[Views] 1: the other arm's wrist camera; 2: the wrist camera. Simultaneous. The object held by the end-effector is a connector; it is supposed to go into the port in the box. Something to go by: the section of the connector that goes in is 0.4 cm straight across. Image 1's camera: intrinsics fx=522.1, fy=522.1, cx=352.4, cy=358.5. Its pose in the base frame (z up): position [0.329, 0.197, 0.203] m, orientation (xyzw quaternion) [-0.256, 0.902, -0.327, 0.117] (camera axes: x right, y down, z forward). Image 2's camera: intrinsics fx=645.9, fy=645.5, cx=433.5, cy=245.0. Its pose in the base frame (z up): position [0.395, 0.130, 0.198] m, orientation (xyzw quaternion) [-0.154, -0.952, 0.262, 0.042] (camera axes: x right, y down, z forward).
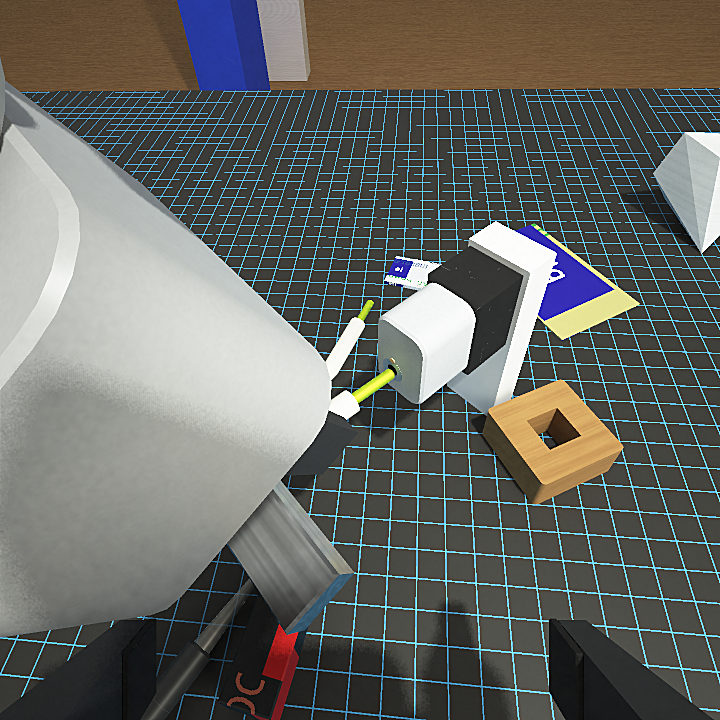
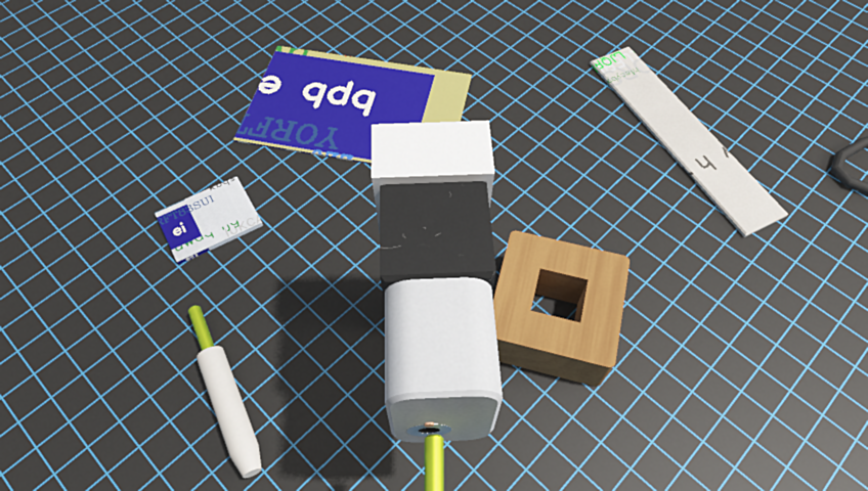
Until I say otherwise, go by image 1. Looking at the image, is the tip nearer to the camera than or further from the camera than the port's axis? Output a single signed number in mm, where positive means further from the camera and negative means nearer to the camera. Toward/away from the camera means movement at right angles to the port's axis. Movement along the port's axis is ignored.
-0.7
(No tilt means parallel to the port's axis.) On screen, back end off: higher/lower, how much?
Higher, 2°
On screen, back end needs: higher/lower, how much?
Lower, 2°
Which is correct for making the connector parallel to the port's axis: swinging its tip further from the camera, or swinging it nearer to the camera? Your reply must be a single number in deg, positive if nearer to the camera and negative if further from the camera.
-2
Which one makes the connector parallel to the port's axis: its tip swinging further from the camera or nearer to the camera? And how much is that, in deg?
2 deg further
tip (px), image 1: [391, 372]
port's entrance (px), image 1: [392, 369]
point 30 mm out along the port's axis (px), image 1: [326, 419]
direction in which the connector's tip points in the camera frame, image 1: [0.78, -0.51, 0.37]
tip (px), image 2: [434, 435]
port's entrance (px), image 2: [429, 430]
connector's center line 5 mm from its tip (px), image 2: [434, 460]
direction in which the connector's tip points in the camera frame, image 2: [0.00, -0.87, 0.50]
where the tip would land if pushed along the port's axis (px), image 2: [433, 429]
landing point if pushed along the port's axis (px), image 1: [394, 370]
